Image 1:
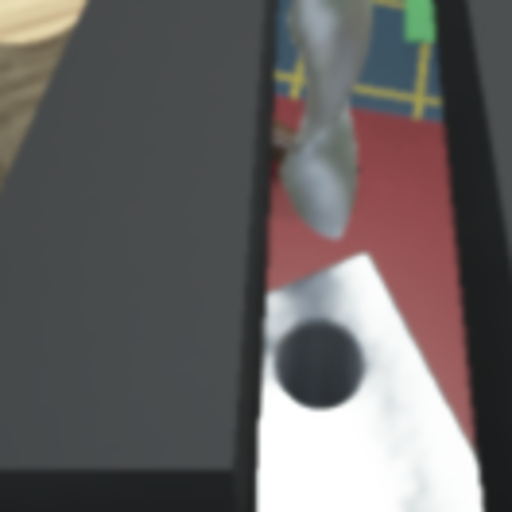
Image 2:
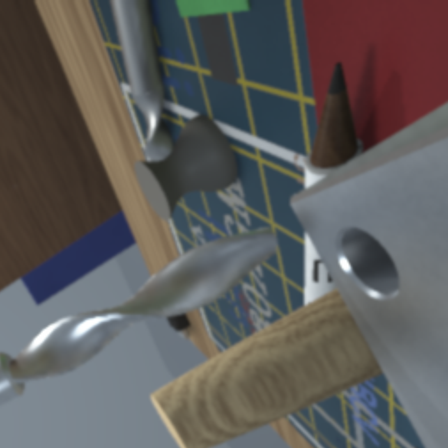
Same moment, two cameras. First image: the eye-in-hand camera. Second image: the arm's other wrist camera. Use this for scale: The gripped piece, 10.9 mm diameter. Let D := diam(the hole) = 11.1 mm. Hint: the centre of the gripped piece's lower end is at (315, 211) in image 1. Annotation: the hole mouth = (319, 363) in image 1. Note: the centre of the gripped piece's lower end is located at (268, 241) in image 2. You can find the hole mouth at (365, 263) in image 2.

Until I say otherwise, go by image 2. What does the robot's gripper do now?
Tilt the gripped piece's back end 4 deg toward the bottom of the picture and 6 deg to the near side, pivoting on its leading end. Shift the gripped piece 10.7 mm toward the bottom of the picture and 17.0 mm to the near side. Then guide it straight in.
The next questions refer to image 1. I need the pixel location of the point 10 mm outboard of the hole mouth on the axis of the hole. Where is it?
(323, 322)
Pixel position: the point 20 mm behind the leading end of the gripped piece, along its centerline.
(323, 106)
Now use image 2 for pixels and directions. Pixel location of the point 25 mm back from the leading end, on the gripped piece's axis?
(131, 312)
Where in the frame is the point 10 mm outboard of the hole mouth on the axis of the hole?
(292, 303)
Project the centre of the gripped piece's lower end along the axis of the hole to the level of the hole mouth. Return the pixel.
(283, 232)
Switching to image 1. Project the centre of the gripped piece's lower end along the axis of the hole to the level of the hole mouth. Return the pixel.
(315, 221)
